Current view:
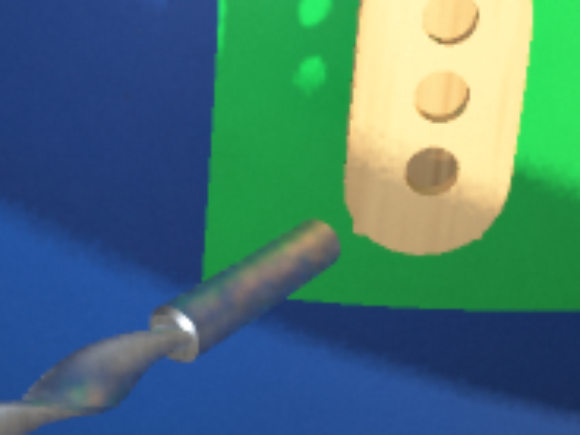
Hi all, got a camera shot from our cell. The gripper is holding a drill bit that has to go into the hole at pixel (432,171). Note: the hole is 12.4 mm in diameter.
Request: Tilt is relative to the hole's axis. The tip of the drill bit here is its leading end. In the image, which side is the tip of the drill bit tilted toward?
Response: Right
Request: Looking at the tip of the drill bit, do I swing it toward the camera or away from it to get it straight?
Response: Toward
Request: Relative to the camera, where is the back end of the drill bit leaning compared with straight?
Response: Toward the camera
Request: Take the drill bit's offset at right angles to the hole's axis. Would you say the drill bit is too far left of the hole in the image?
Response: Yes
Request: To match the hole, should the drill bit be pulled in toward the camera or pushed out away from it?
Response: Pulled in
